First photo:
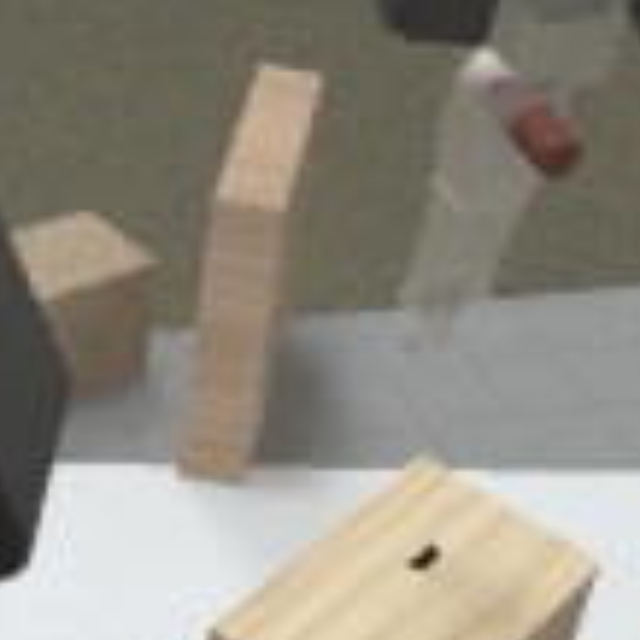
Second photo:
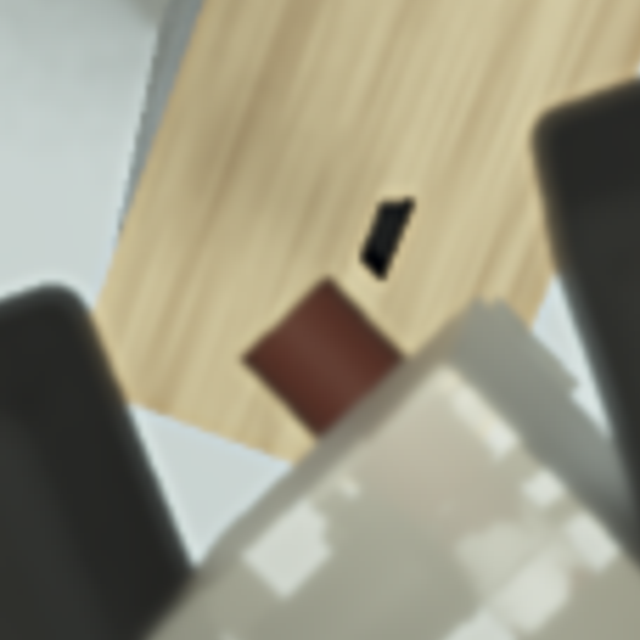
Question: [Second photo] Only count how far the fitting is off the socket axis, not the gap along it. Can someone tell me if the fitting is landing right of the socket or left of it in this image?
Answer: It's landing right of it.
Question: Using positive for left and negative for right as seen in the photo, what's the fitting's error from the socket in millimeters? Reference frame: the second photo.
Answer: -7 mm
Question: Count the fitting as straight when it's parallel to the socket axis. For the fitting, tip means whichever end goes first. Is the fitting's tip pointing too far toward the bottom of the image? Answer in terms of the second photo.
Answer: Yes
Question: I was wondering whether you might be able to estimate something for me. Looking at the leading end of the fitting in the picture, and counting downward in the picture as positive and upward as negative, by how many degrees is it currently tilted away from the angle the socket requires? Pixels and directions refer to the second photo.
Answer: +9°
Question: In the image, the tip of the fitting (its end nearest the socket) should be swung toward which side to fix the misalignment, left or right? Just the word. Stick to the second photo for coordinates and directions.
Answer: left
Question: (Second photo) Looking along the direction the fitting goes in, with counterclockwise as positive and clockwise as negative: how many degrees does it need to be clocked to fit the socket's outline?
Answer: 25°
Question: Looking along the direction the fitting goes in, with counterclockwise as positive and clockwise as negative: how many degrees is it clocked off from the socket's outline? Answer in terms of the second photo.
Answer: -25°
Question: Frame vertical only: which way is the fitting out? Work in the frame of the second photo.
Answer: Toward the bottom
